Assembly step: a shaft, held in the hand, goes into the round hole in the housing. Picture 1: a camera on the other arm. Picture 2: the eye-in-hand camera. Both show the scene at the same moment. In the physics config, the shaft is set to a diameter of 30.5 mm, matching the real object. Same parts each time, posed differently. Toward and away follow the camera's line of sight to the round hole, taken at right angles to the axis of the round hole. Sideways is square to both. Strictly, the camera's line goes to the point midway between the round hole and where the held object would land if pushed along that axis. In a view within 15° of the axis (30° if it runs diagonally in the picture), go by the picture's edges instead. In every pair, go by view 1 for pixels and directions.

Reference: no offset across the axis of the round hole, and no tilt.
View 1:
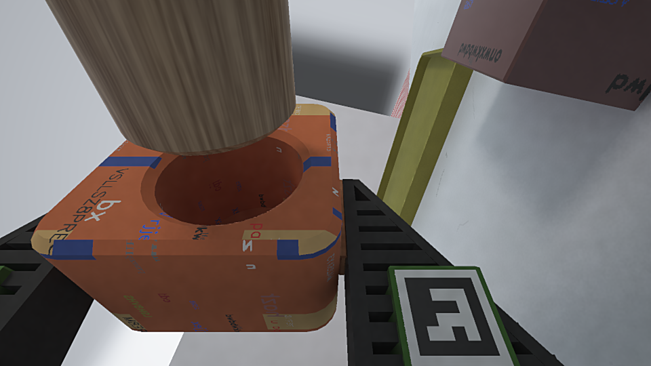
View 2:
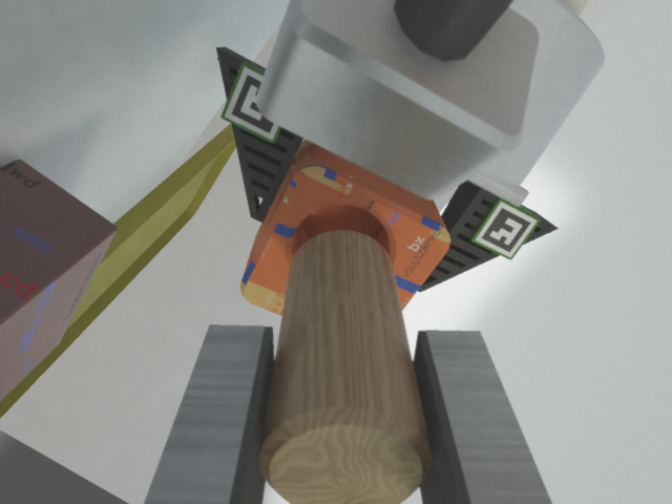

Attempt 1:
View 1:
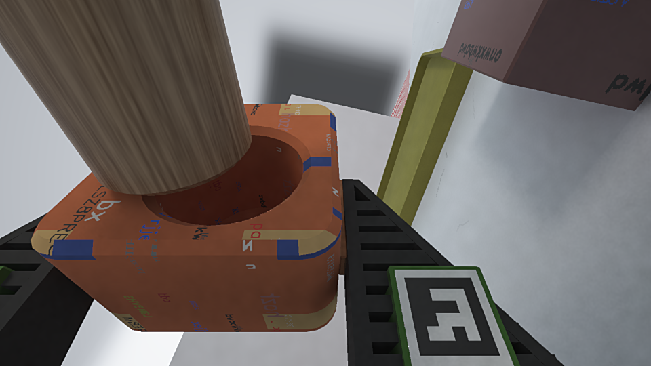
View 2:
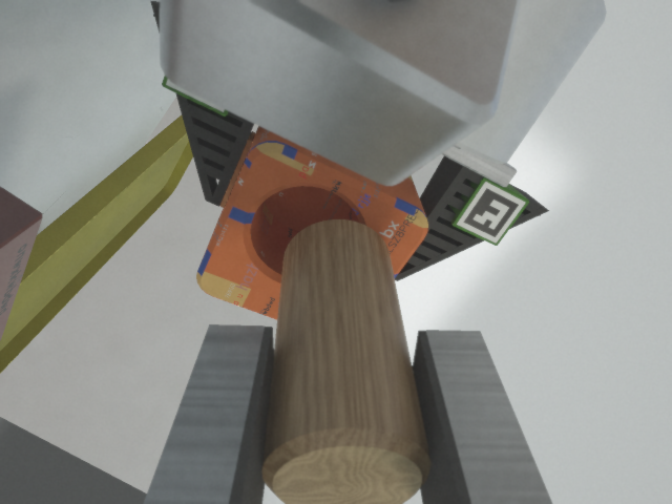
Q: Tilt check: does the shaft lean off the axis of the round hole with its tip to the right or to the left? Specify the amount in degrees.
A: Right, 1 degree

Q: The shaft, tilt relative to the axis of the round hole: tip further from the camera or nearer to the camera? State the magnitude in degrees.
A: Nearer, 4 degrees

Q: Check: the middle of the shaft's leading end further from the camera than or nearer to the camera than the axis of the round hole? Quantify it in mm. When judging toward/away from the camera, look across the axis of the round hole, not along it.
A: Further, 6.3 mm

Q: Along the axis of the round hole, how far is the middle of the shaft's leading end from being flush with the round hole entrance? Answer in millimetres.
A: 1.1 mm

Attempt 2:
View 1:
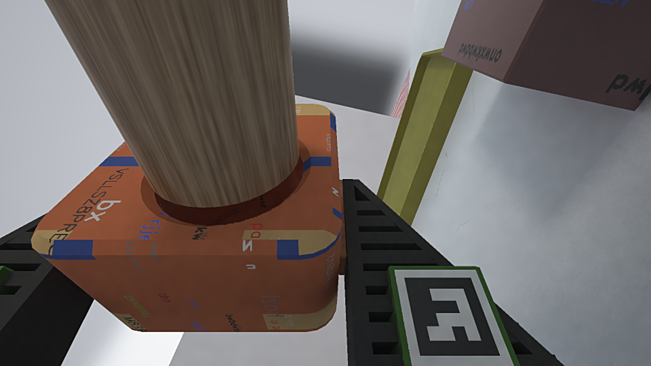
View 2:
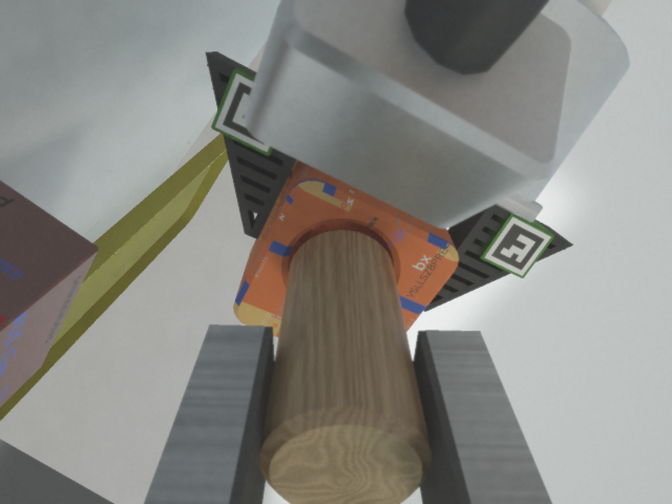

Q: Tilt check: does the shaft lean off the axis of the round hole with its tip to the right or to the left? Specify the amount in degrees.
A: 0 degrees

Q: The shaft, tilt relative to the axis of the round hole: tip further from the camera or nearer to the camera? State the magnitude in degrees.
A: 0 degrees

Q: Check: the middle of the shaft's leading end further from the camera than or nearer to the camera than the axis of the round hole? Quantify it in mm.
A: Further, 0.1 mm

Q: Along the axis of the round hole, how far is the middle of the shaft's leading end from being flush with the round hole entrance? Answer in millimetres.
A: 0.2 mm

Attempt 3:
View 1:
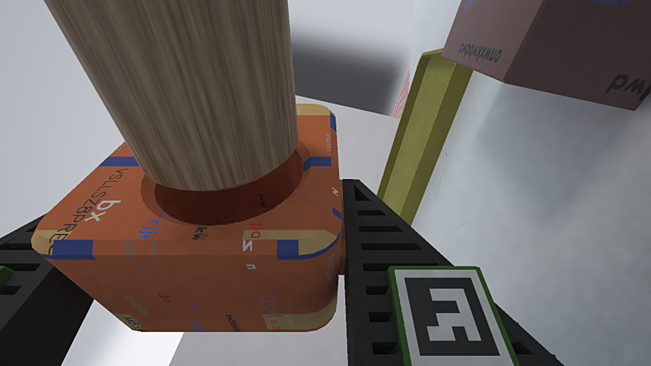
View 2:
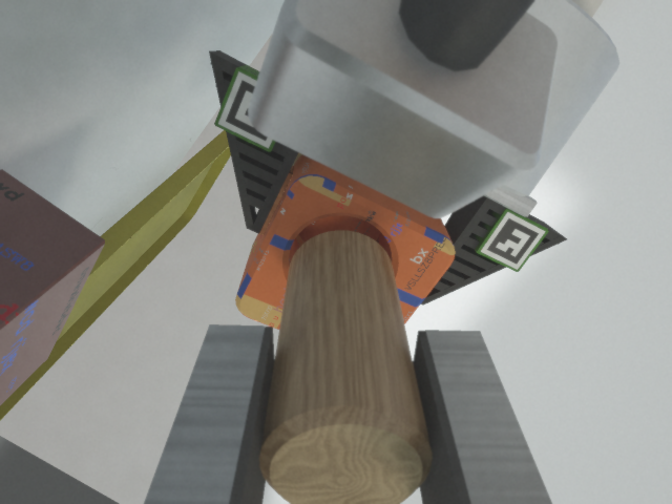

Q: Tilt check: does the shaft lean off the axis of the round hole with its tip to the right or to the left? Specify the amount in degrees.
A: 0 degrees

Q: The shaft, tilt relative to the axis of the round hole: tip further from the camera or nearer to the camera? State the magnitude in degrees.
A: 0 degrees

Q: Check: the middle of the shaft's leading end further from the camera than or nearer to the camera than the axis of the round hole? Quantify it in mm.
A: 0.0 mm

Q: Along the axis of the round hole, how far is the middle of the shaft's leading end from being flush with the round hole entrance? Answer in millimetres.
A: 4.2 mm
